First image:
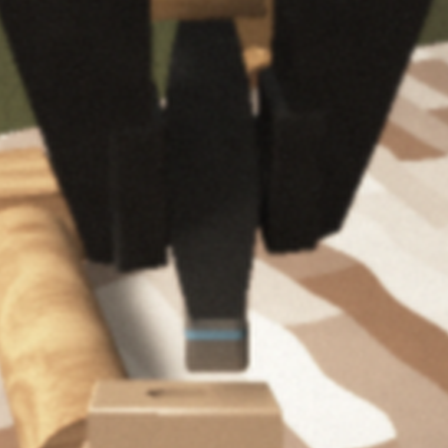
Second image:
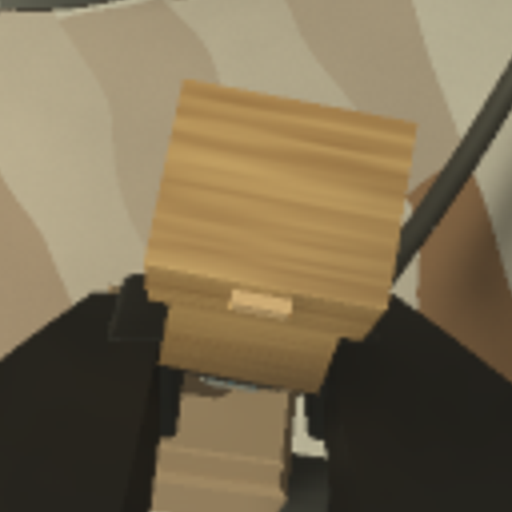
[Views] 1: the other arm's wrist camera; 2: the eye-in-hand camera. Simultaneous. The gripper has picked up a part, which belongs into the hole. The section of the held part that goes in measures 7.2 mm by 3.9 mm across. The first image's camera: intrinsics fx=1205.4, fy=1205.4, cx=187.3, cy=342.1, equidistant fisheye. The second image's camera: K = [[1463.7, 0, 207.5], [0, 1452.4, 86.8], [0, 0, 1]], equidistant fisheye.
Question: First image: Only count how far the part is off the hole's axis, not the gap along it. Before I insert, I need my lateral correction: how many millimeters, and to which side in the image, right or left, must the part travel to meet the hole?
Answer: 3.7 mm, left
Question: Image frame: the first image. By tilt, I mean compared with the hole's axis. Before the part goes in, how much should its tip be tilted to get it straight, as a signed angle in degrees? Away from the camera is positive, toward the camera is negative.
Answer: -11°
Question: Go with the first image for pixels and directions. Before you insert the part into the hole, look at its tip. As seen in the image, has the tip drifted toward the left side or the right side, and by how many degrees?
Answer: The right side, 3 degrees
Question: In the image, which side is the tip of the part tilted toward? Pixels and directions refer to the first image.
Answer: Right
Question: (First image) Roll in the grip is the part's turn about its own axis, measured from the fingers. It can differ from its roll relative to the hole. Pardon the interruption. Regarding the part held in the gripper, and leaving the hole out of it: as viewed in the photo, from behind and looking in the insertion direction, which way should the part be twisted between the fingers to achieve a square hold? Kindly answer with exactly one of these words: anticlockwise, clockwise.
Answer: anticlockwise
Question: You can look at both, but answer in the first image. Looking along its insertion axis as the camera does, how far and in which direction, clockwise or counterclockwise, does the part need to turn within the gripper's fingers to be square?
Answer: It needs to turn 10° counterclockwise in the fingers.
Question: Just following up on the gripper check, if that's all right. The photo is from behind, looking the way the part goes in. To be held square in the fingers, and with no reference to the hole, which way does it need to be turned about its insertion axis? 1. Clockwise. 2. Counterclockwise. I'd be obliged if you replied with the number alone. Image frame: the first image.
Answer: 2
